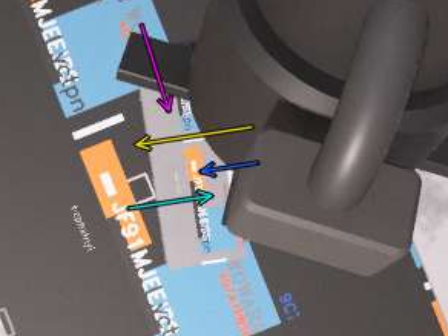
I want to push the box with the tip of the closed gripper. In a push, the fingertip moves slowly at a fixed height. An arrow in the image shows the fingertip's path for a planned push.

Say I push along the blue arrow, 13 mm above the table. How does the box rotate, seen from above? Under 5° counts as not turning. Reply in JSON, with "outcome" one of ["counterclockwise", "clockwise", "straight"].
{"outcome": "straight"}

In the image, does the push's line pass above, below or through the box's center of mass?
Through it

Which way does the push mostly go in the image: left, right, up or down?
left

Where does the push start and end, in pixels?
From [257, 162] to [201, 171]
